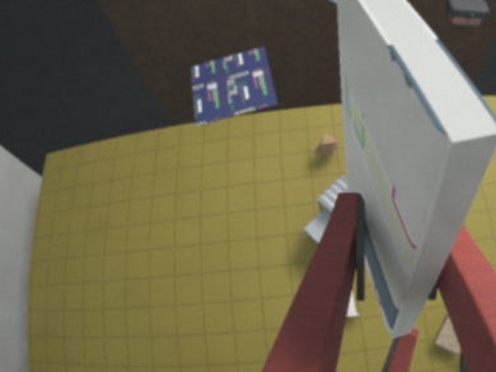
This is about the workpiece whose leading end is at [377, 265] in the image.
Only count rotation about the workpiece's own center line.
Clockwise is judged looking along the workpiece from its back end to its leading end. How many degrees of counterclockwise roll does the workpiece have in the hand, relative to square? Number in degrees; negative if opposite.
17
